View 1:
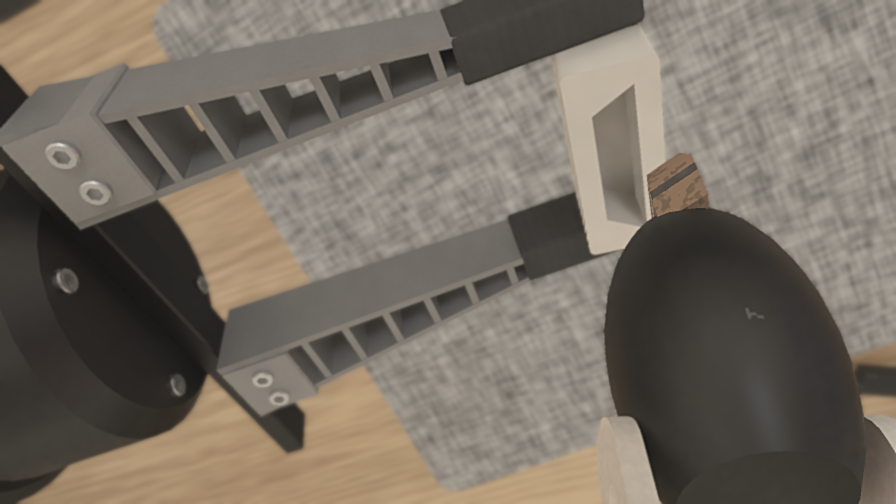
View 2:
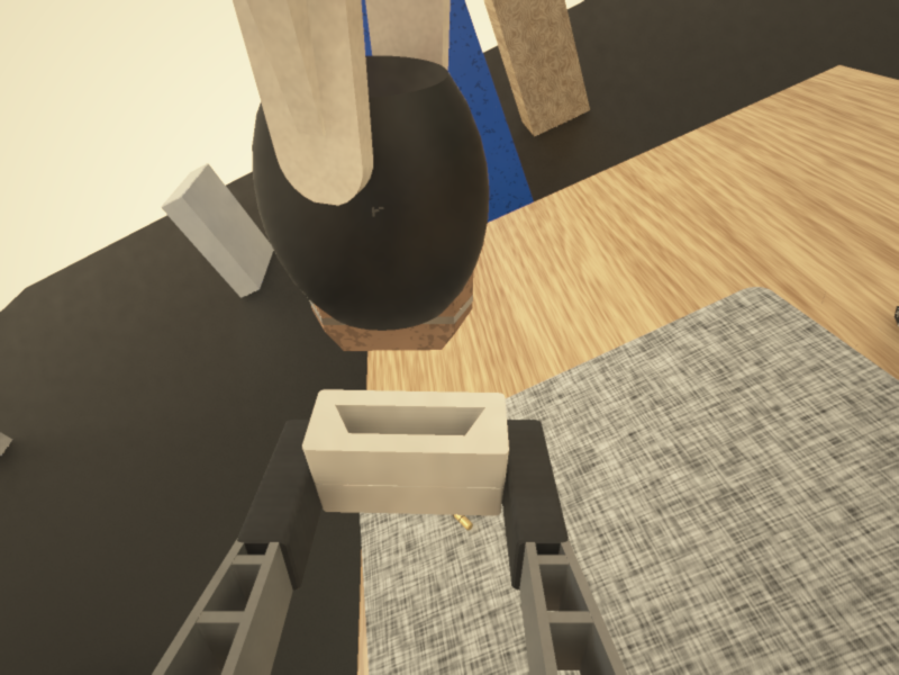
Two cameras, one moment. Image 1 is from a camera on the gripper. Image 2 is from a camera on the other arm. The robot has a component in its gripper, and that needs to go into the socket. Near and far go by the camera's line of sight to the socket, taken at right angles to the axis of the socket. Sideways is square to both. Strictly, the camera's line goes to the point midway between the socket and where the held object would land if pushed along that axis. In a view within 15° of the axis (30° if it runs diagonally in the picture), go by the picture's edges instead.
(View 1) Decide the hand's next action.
Tilt the component's back end 3° right, pivoting on its tip. Shift the component 4.3 mm left and 1.2 mm farther from the camera. Then guide it straight in.
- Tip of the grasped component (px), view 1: [668, 217]
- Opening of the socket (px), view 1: [620, 167]
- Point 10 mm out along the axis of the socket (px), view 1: [632, 200]
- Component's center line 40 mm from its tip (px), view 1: [744, 445]
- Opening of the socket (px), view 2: [408, 419]
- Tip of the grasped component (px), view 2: [393, 341]
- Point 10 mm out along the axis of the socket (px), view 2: [405, 387]
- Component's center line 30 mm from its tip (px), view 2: [375, 198]
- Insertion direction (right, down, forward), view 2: [0.00, 0.75, 0.66]
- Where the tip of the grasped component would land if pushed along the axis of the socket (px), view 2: [400, 405]
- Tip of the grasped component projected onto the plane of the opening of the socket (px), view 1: [641, 153]
